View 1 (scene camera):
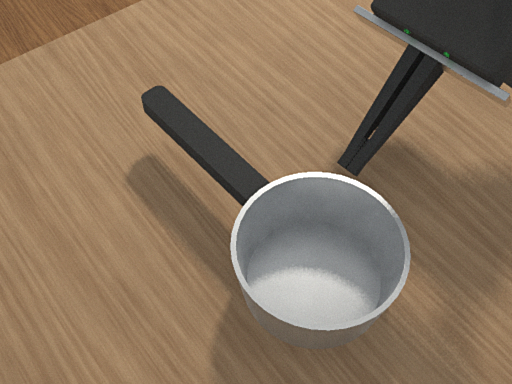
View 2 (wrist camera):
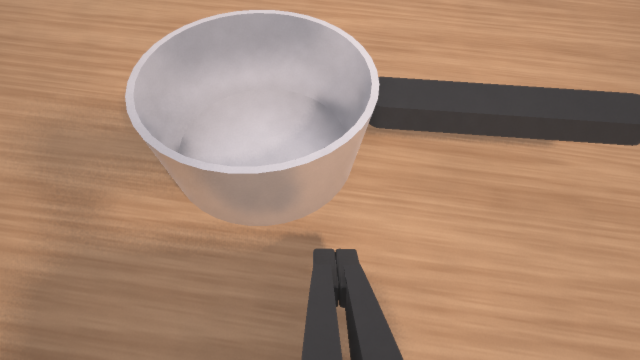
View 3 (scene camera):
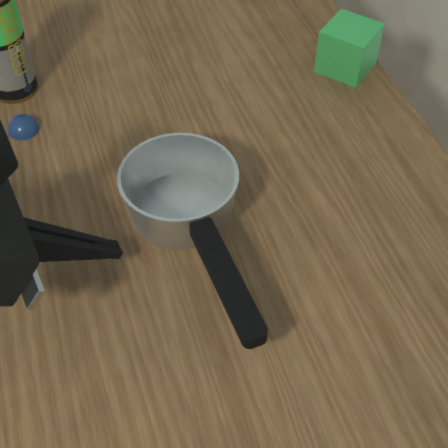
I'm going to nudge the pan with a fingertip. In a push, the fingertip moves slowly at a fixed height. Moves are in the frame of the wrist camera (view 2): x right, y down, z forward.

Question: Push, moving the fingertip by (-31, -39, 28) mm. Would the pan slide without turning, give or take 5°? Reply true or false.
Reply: false
